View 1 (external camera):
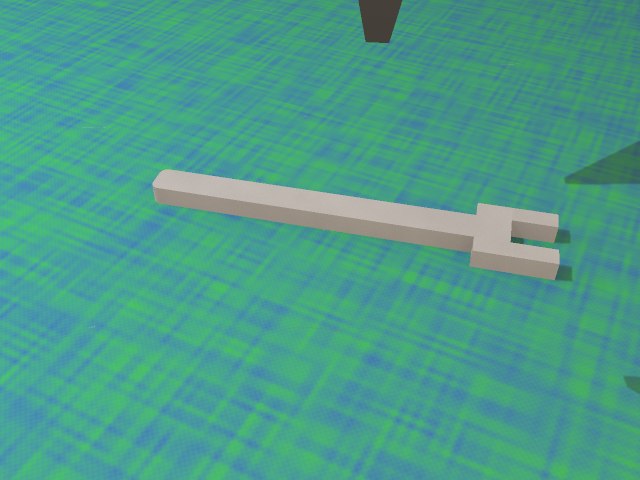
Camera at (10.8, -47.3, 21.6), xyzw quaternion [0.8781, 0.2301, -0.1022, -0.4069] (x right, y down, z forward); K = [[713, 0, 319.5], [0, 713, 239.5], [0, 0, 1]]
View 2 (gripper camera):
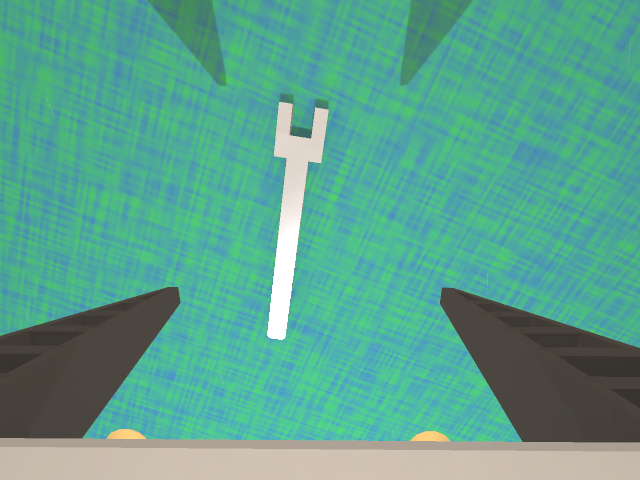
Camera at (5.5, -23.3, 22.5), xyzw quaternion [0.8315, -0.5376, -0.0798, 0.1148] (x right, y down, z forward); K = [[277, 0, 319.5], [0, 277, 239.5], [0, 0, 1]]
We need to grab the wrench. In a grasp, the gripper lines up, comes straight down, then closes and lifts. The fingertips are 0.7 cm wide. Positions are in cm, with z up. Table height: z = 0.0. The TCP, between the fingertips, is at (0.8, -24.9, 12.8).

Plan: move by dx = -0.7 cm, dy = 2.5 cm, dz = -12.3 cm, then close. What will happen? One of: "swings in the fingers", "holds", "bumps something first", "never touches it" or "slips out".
holds

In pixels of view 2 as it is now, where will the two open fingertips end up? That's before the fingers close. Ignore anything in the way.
(222, 219) and (346, 219)

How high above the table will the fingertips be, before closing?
0.5 cm

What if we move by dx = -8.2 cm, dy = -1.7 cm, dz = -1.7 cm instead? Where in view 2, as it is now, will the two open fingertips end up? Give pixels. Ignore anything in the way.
(182, 420) and (373, 421)

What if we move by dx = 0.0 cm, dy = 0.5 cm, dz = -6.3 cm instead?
(222, 243) and (390, 243)

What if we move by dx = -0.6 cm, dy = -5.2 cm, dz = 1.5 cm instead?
(293, 381) and (575, 382)

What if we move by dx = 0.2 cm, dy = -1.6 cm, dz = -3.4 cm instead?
(243, 271) and (442, 271)

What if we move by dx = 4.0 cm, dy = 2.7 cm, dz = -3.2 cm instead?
(182, 166) and (406, 166)

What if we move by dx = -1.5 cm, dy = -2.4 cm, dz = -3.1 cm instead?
(245, 307) and (441, 307)

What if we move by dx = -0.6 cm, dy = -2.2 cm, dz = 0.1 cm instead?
(226, 328) and (482, 329)

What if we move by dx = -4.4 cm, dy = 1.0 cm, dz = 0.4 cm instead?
(121, 379) and (368, 381)
